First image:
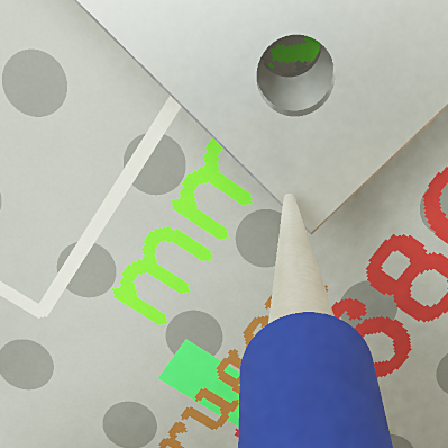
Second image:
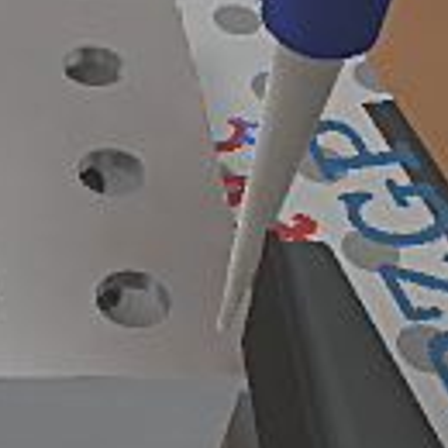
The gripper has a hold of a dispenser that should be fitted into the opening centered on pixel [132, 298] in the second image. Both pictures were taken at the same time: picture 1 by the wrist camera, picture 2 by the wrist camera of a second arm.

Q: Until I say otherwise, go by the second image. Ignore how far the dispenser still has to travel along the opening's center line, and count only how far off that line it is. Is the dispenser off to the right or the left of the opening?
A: It's off to the right.
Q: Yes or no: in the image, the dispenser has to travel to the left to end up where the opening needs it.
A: Yes
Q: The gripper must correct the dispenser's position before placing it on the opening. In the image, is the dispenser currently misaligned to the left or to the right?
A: To the right
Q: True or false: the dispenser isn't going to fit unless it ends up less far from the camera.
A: False
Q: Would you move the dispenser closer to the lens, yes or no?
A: No
